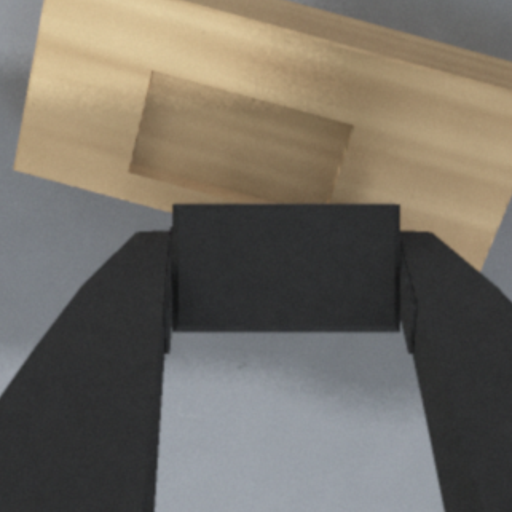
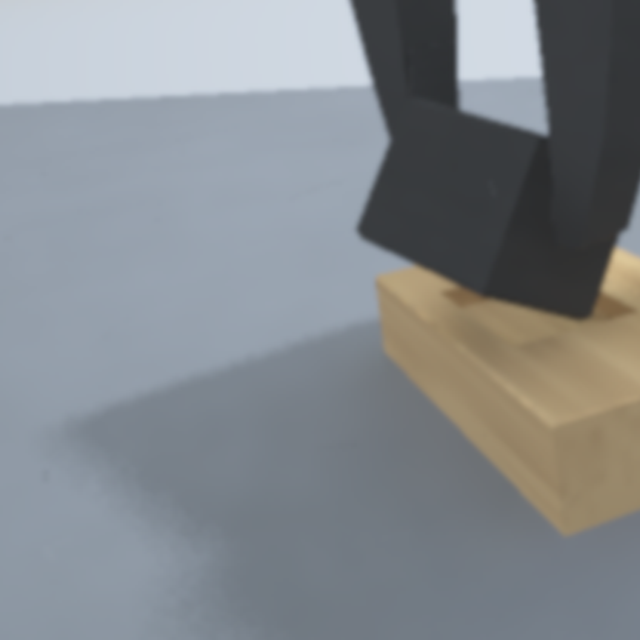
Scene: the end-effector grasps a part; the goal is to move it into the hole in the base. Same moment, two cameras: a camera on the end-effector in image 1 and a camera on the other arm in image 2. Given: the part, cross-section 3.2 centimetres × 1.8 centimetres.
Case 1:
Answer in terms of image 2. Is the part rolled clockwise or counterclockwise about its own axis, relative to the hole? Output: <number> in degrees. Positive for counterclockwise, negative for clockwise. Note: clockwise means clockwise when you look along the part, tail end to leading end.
+15
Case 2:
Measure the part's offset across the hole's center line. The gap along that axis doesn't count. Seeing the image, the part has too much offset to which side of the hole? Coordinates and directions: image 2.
The left
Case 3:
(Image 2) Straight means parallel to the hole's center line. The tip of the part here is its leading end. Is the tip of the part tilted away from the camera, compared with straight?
No
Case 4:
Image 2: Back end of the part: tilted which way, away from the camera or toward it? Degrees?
Away from the camera, 11°
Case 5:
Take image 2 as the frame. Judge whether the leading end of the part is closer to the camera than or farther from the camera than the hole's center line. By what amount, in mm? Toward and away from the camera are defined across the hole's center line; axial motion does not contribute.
Closer, 14.0 mm
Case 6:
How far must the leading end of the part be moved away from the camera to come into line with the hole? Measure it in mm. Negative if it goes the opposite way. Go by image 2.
+14.0
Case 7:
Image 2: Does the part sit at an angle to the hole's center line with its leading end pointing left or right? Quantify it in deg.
Left, 27°
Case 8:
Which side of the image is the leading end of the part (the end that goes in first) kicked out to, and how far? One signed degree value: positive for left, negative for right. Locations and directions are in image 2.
27°
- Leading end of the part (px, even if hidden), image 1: (279, 260)
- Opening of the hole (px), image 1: (239, 149)
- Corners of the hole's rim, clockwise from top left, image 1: (152, 70), (355, 125), (321, 225), (128, 172)
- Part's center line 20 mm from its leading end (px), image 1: (286, 268)
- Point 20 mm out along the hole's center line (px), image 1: (225, 210)
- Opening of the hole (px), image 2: (533, 301)
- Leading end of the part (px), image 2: (467, 279)
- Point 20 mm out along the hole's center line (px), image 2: (517, 167)
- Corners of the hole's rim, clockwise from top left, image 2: (439, 291), (551, 263), (639, 311), (512, 347)
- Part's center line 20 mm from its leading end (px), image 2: (518, 136)
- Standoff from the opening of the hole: 8.7 mm
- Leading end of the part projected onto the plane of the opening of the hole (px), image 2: (475, 342)
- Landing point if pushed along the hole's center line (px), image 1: (283, 232)
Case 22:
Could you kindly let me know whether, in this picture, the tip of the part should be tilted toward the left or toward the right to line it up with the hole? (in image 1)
The tip should be tilted toward the right.
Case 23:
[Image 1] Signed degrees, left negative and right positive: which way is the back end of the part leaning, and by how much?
+2°
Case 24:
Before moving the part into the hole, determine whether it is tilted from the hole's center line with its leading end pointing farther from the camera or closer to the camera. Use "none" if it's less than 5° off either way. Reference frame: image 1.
Farther
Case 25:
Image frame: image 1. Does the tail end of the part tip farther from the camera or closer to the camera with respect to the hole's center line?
Closer
